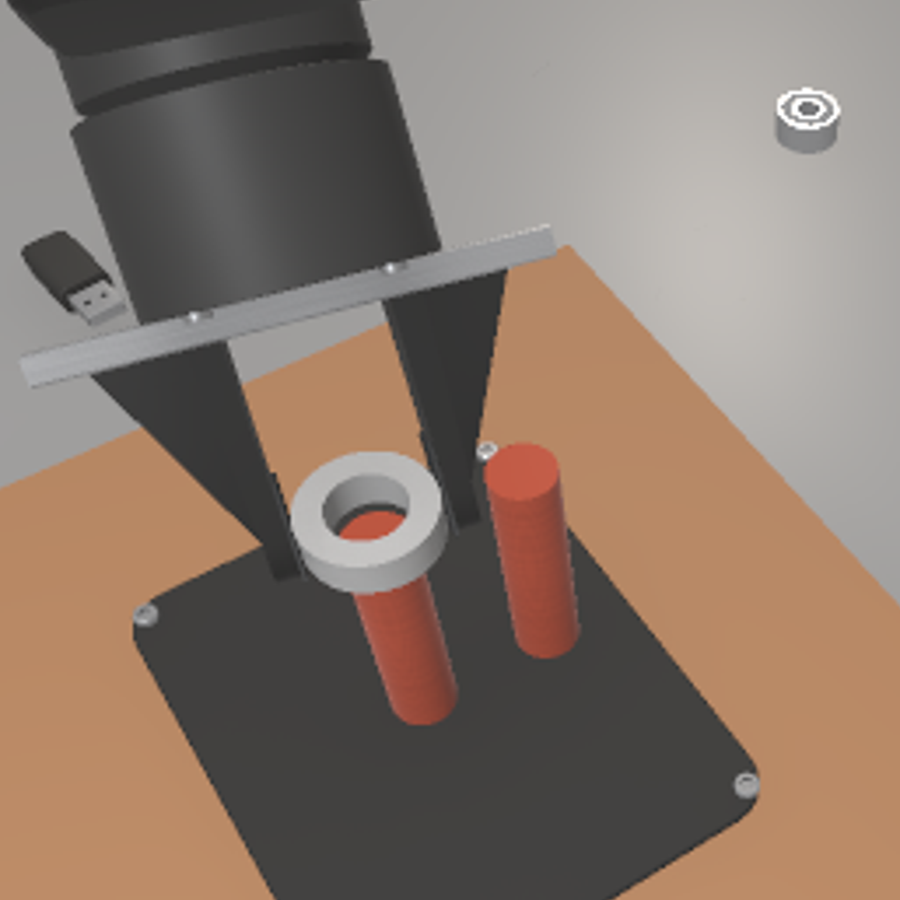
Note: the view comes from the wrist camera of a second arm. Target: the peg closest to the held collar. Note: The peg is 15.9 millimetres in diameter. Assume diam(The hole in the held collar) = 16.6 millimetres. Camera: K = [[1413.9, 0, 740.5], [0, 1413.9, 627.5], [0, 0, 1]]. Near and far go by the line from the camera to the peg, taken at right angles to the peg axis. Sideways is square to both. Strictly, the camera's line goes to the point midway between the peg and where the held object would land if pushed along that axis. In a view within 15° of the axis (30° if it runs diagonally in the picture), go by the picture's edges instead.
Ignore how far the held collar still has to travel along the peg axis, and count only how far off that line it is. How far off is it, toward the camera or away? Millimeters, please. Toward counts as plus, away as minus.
+7.0 mm

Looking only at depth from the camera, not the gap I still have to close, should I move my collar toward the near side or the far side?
Toward the far side.

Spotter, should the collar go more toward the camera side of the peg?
No
